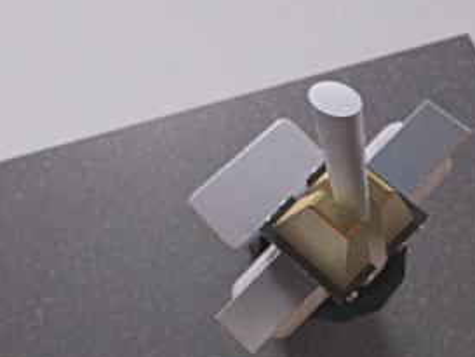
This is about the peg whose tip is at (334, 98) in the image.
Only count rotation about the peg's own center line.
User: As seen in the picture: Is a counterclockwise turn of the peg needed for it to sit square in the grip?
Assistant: No
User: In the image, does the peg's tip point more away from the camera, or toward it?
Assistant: Toward
